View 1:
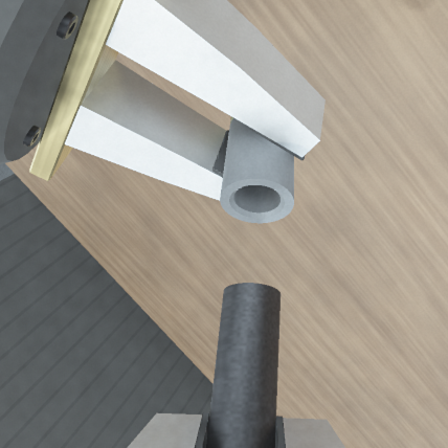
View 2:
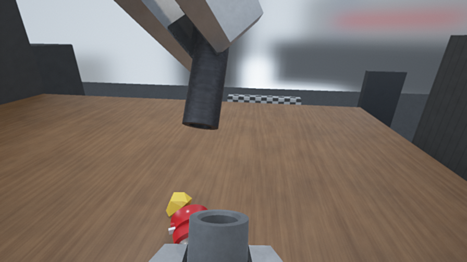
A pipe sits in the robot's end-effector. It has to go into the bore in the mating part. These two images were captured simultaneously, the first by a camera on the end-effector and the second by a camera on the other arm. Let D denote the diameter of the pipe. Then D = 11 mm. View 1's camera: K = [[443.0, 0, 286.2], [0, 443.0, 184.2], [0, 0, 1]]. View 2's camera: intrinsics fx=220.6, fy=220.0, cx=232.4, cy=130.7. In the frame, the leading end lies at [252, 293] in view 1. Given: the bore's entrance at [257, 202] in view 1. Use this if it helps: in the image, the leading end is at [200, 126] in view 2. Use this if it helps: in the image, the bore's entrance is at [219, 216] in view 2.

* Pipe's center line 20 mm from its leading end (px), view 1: [243, 409]
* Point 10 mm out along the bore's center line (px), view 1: [254, 237]
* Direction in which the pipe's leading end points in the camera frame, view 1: [0.03, -0.83, 0.55]
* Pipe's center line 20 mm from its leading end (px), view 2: [209, 64]
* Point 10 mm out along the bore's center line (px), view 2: [220, 183]
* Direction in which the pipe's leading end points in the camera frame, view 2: [-0.12, 0.98, -0.15]
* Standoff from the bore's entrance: 27.4 mm
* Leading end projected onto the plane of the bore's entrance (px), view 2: [195, 219]
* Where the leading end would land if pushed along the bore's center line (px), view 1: [259, 182]

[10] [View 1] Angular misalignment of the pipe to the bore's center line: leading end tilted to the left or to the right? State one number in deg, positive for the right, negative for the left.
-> 0

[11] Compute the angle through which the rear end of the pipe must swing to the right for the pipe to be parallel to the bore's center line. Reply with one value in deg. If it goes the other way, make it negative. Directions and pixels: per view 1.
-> 0

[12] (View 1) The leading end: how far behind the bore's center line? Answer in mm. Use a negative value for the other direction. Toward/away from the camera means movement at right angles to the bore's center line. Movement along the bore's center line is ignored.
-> -7.7

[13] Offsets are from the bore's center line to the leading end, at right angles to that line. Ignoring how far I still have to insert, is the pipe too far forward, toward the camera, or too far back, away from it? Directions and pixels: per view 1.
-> It's too far forward.

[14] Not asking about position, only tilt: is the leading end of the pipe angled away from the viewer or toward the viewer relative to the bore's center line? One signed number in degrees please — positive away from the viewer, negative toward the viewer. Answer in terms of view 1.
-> -6

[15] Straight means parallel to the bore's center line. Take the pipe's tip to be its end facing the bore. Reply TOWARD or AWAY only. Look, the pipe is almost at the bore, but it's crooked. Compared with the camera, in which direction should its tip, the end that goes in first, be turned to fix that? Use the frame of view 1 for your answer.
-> AWAY

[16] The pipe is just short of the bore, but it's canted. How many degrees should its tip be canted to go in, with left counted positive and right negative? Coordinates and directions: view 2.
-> -5°

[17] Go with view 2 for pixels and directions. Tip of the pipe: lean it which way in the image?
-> Right

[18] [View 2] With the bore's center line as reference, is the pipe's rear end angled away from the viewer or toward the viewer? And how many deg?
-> Away, 2°

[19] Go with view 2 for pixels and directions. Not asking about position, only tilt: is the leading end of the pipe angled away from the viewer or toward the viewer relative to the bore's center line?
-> Toward
